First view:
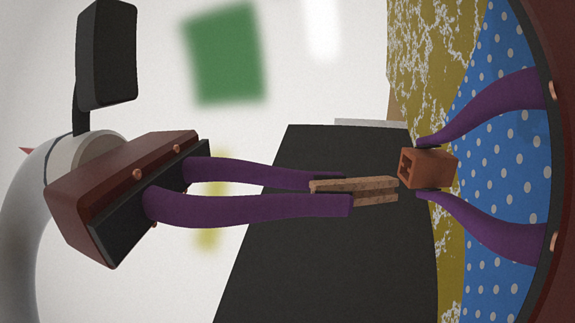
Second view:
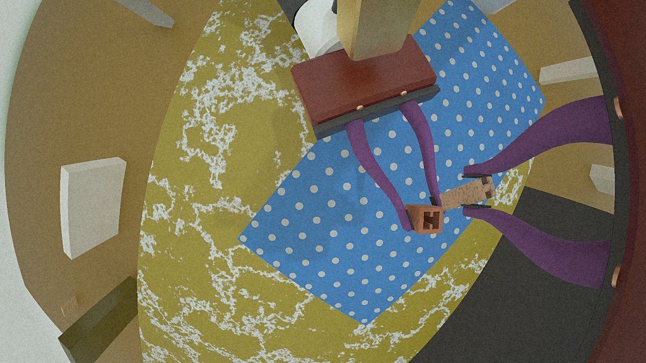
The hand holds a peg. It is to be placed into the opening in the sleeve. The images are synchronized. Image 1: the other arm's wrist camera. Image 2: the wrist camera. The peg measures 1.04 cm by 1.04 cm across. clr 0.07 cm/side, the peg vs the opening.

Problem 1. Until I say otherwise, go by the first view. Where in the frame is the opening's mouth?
(405, 167)
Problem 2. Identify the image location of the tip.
(393, 187)
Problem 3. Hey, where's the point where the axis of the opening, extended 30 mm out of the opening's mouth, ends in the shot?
(354, 166)
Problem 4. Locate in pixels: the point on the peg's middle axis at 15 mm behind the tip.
(367, 190)
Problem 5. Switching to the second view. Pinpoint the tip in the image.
(447, 200)
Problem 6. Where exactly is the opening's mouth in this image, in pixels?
(431, 220)
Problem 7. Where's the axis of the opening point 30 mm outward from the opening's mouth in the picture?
(453, 227)
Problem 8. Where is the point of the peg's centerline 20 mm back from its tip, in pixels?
(464, 195)
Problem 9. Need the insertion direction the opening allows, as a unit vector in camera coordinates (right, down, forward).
[0.02, 0.02, 1.00]
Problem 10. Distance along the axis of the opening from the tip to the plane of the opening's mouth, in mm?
12.4 mm
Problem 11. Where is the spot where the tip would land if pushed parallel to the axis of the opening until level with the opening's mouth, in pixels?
(438, 199)
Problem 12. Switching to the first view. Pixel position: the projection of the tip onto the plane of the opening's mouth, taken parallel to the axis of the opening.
(414, 187)
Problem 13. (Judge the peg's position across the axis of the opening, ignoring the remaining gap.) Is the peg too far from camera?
No
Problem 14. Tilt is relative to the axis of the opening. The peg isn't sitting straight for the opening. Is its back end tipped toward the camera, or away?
Toward
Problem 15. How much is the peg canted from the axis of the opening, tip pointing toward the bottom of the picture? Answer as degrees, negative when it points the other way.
-4
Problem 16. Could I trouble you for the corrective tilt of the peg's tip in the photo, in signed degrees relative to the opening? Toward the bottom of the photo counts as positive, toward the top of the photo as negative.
+4°
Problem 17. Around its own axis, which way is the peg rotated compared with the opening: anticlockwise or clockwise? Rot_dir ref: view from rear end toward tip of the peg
Anticlockwise
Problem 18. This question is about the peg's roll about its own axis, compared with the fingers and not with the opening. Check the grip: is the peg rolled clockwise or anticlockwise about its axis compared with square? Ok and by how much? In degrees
15° anticlockwise
